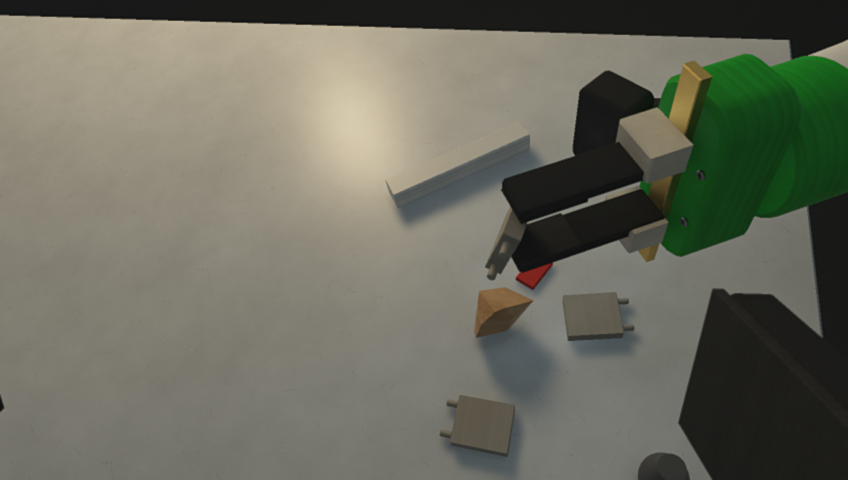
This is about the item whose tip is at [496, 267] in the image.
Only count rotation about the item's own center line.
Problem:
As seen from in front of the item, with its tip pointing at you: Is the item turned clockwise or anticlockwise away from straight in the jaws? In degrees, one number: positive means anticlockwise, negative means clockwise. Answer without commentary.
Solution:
-18

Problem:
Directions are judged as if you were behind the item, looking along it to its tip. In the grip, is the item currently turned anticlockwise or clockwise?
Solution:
anticlockwise
